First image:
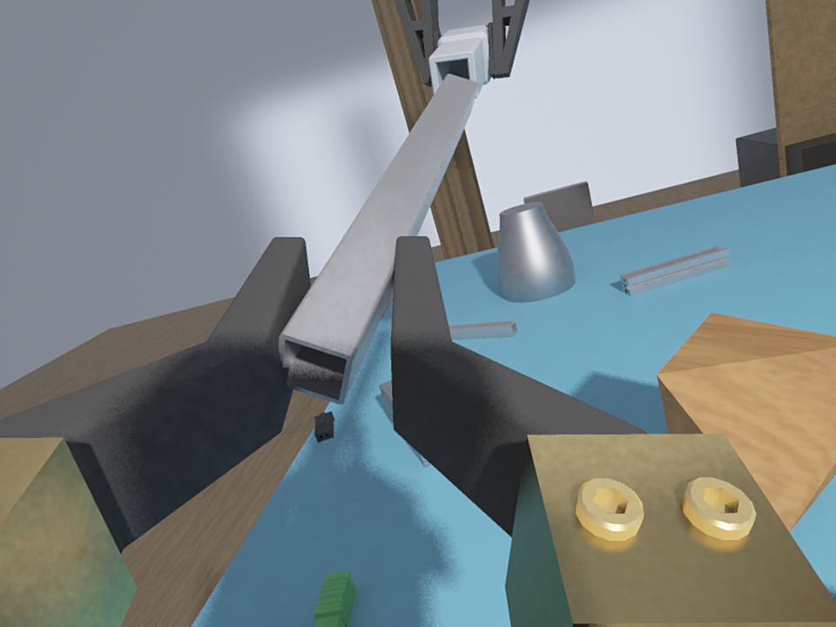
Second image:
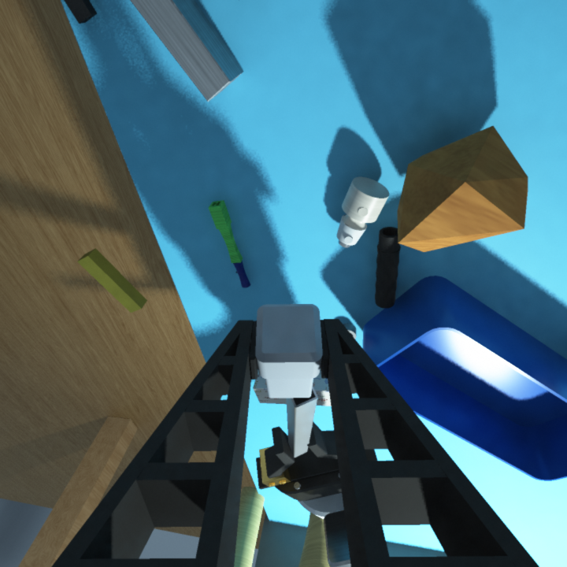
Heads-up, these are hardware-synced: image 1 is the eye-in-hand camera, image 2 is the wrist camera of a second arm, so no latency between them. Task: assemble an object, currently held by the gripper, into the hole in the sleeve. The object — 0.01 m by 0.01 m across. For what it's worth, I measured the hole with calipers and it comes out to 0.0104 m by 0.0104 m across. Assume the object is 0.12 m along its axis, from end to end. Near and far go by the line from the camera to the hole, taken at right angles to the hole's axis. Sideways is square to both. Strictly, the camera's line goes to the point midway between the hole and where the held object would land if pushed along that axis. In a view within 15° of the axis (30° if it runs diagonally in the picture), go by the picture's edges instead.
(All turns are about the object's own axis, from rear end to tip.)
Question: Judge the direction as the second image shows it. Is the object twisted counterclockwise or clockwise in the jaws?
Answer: Counterclockwise
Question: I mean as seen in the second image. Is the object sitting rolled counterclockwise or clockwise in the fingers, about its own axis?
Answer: Counterclockwise
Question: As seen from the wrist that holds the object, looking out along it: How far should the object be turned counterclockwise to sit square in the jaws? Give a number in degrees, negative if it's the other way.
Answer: 13
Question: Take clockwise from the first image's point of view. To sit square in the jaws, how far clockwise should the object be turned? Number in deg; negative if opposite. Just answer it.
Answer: -13
